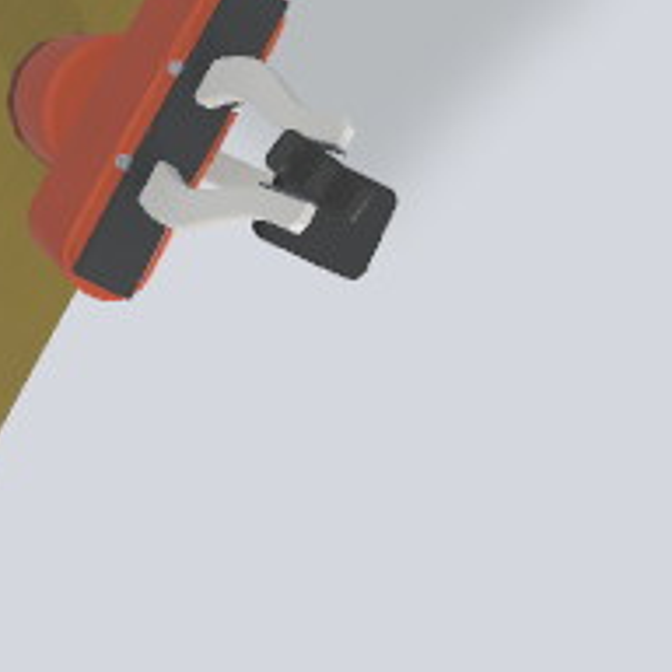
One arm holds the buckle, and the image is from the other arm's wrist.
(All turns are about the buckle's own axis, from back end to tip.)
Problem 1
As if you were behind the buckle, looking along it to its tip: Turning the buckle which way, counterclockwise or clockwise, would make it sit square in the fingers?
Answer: clockwise
